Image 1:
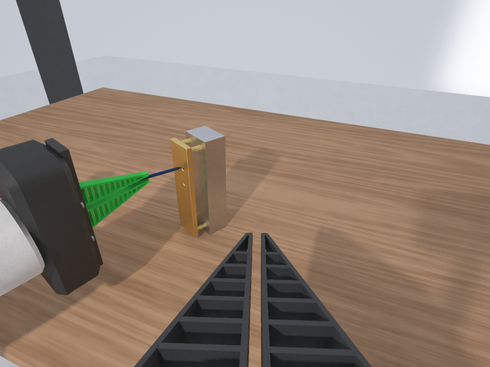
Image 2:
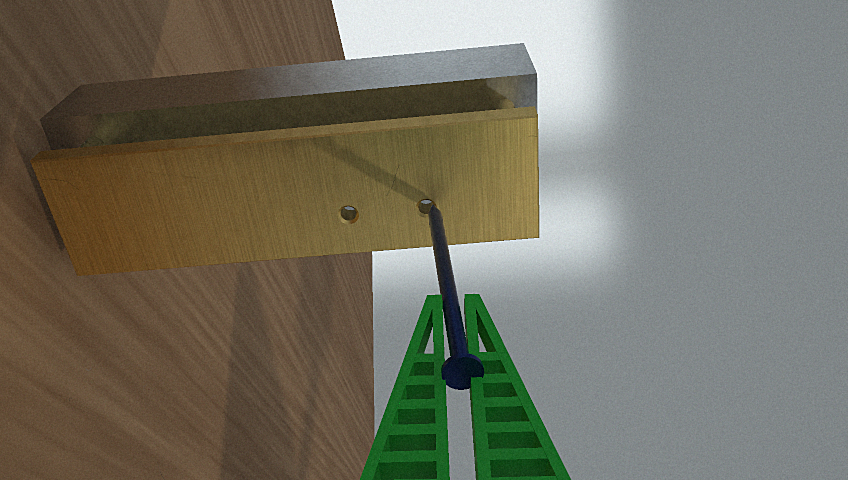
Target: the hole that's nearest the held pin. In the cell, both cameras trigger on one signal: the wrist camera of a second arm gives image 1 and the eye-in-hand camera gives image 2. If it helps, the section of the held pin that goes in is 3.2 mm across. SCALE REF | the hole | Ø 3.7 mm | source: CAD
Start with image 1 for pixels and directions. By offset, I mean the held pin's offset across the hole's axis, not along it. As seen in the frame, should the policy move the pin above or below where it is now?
Below
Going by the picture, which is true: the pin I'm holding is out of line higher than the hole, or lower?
higher
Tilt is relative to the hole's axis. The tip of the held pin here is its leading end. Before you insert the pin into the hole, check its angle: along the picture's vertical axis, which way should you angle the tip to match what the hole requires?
Up
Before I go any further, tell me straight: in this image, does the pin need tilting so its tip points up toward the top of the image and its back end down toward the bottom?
Yes
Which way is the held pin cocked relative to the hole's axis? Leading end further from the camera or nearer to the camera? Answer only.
Further
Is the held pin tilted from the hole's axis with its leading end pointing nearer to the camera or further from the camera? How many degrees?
Further, 2 degrees
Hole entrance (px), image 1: (182, 168)
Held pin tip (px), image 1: (182, 167)
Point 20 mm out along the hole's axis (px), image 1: (165, 175)
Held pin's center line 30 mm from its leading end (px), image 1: (154, 174)
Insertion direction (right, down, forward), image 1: [0.75, -0.34, 0.57]
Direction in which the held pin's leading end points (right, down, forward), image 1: [0.75, -0.28, 0.60]
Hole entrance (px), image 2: (426, 208)
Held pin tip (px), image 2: (433, 205)
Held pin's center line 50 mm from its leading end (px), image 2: (457, 344)
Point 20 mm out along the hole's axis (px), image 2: (427, 254)
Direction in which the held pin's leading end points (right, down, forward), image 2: [-0.07, -0.52, 0.85]
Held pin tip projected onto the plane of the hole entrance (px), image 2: (433, 205)
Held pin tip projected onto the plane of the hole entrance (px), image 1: (182, 167)
